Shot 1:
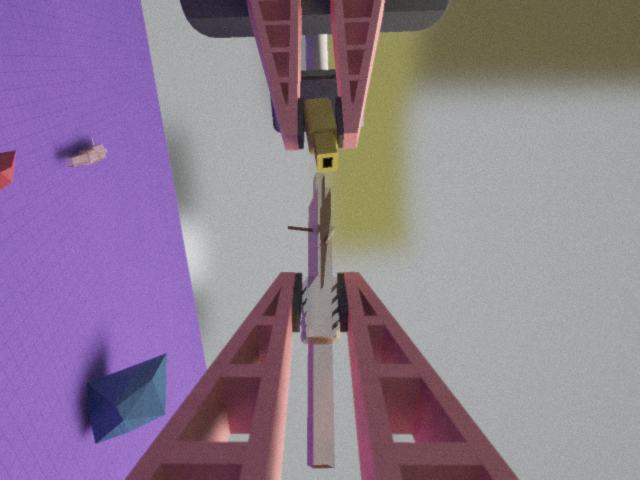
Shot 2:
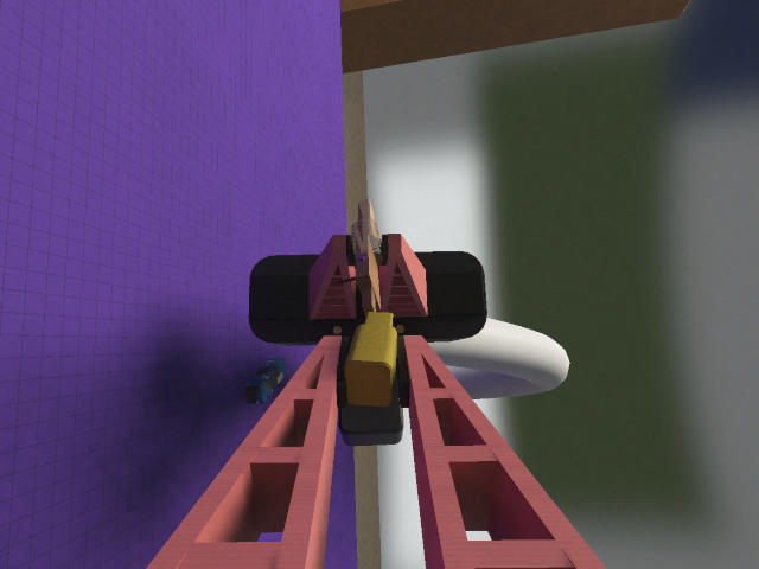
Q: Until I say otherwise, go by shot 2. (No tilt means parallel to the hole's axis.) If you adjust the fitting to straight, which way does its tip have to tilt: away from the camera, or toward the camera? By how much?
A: Toward the camera, 6 degrees

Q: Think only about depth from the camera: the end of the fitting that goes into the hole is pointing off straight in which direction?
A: Away from the camera

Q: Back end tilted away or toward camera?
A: toward

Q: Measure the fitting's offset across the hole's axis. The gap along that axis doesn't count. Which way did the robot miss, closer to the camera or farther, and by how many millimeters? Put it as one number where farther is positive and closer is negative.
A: -2 mm

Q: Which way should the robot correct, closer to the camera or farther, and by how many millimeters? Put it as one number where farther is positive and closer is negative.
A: +2 mm

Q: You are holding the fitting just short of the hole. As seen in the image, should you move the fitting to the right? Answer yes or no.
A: Yes

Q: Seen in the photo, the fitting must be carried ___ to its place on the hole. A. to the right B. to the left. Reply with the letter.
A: A

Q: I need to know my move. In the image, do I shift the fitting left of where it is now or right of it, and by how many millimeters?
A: Right of it, 3 mm

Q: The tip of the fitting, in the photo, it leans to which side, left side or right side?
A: right

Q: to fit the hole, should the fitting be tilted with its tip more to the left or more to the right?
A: left
